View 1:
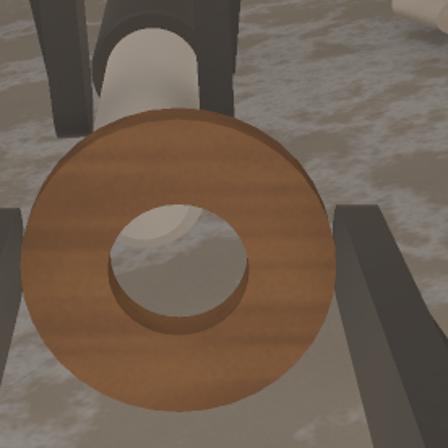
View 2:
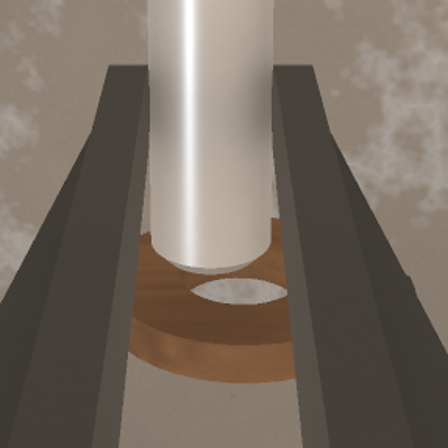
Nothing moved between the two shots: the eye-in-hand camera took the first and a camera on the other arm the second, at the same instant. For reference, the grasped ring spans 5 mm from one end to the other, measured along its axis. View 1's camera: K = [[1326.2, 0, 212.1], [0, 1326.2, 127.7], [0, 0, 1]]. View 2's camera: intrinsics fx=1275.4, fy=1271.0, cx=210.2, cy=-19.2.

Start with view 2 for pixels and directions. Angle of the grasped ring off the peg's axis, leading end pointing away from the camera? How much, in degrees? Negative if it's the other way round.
0.5

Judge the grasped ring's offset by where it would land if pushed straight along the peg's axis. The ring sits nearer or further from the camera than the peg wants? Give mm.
Further, 5.8 mm.
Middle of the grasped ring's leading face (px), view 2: (240, 273)
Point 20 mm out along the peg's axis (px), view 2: (211, 381)
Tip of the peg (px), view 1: (143, 195)
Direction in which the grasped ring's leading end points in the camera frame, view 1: [-0.01, -0.29, 0.96]
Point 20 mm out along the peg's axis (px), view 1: (138, 256)
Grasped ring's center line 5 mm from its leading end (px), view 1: (178, 269)
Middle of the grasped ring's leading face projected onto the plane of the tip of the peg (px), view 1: (179, 235)
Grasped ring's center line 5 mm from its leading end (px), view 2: (240, 305)
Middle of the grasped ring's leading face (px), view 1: (178, 254)
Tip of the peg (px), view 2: (210, 252)
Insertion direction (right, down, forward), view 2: [0.00, -0.96, -0.27]
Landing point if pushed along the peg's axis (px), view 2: (241, 232)

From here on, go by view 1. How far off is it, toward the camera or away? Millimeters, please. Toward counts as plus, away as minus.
-5.3 mm

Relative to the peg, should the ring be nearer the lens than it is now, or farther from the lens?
Nearer
